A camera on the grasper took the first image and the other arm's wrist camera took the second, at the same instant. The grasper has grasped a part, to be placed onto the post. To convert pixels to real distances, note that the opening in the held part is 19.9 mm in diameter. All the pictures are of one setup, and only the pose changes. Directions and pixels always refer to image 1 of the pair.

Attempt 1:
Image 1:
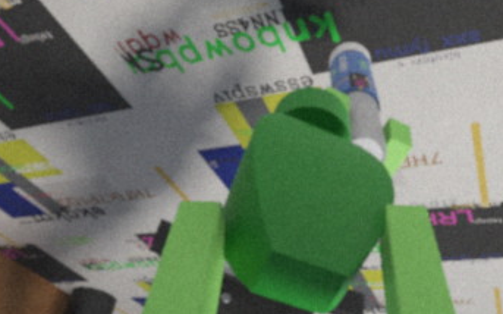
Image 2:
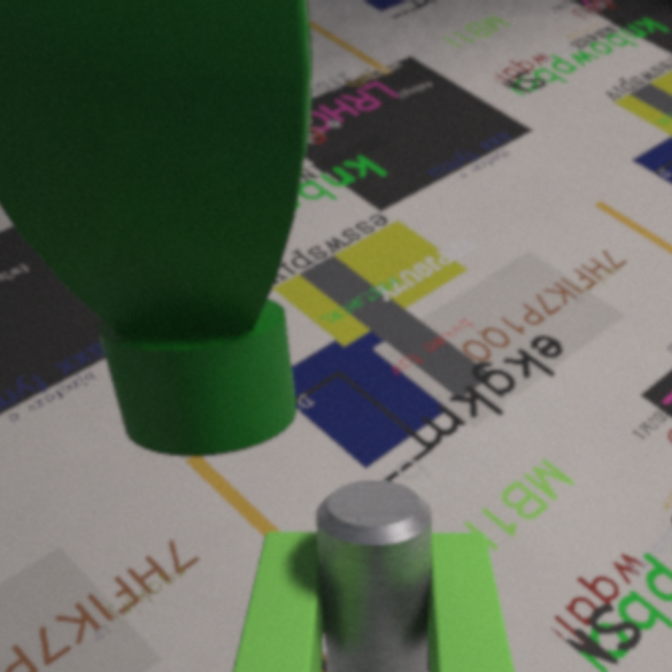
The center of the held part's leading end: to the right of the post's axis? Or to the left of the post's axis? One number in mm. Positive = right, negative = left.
-17
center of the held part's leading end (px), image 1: (311, 124)
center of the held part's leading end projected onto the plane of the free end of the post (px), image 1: (311, 110)
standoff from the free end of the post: 11 mm

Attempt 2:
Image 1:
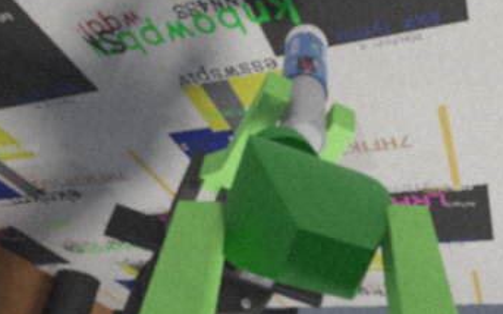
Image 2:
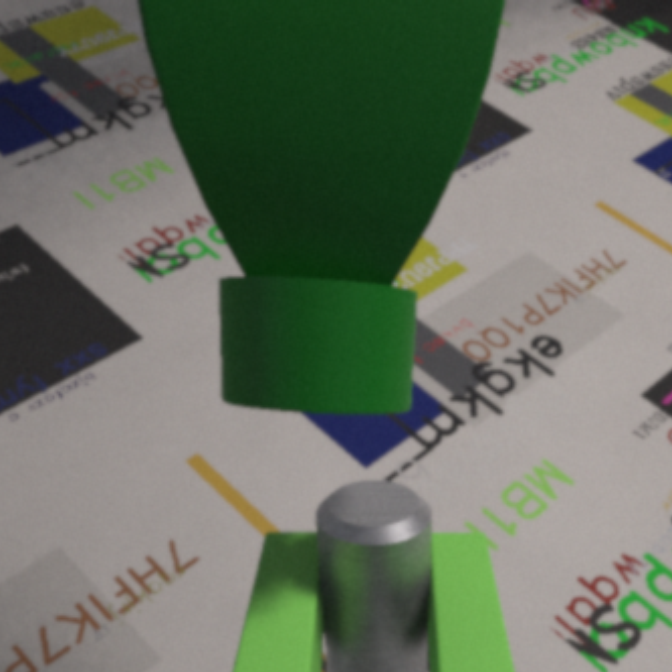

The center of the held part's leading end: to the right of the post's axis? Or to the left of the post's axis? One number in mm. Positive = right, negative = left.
-8
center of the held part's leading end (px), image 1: (278, 163)
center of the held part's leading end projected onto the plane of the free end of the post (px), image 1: (280, 139)
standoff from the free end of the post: 17 mm

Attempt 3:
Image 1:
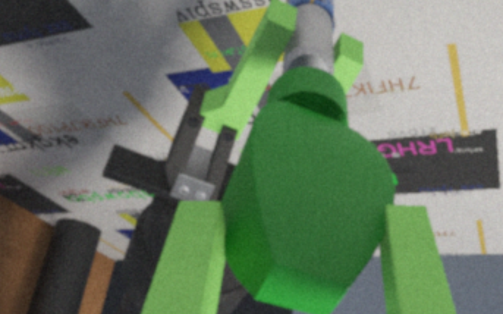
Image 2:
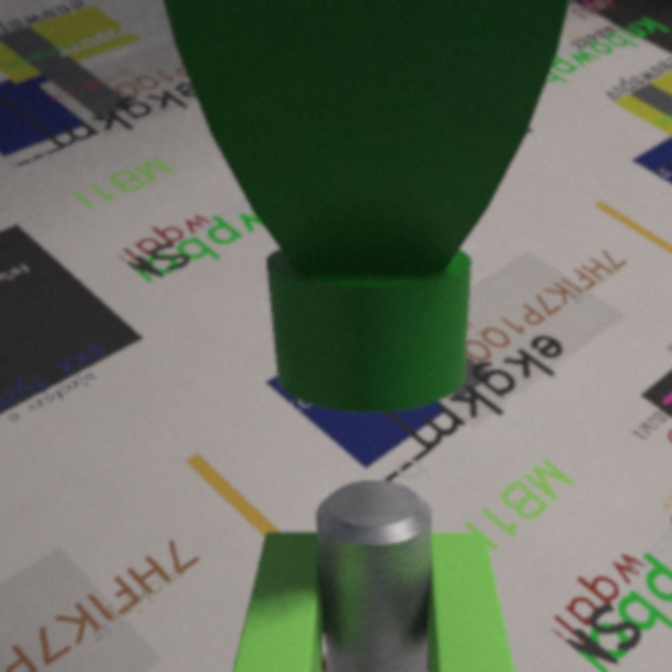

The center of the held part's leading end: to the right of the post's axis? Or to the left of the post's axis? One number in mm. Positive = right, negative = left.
0
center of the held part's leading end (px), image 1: (307, 103)
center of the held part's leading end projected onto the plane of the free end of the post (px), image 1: (308, 73)
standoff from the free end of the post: 20 mm

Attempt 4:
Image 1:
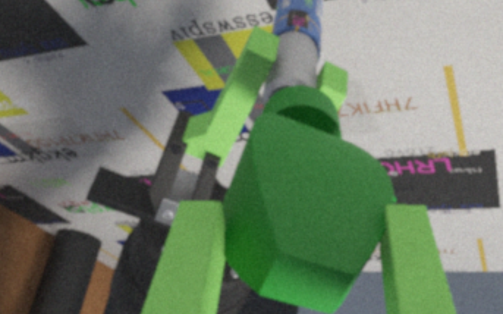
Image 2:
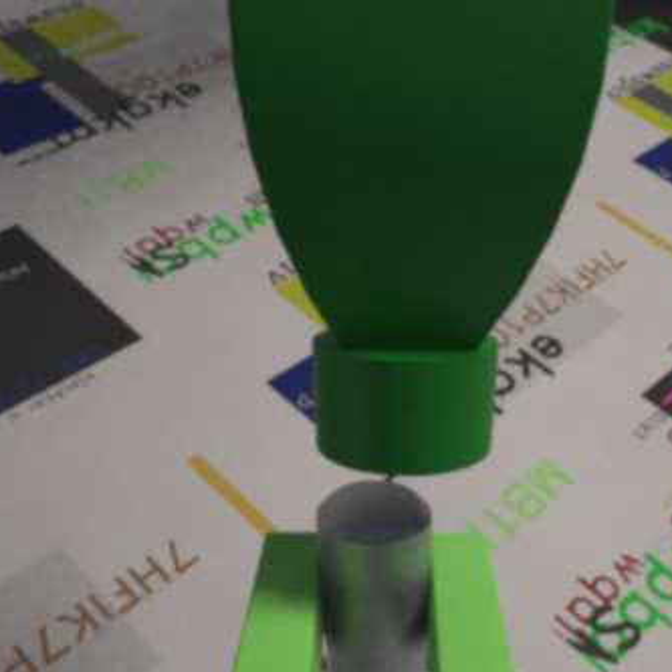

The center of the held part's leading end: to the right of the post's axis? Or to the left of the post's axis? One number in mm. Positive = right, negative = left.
5
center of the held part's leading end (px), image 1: (300, 122)
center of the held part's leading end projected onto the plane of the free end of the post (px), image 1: (301, 108)
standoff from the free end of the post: 9 mm
